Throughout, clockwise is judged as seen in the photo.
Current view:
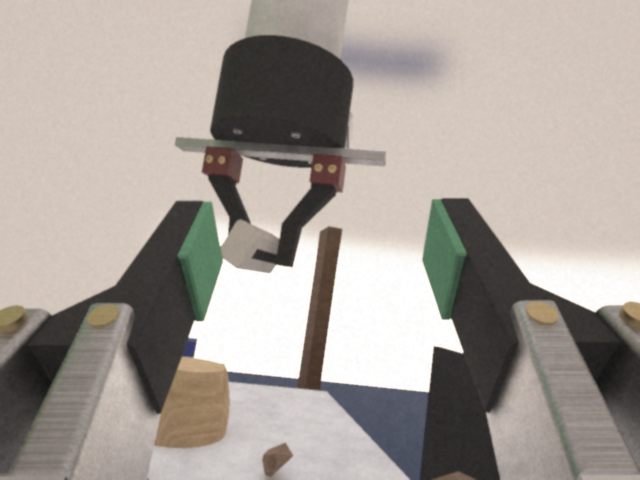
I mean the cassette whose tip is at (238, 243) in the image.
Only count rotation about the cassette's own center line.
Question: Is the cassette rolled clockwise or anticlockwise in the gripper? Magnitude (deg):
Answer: 26° clockwise
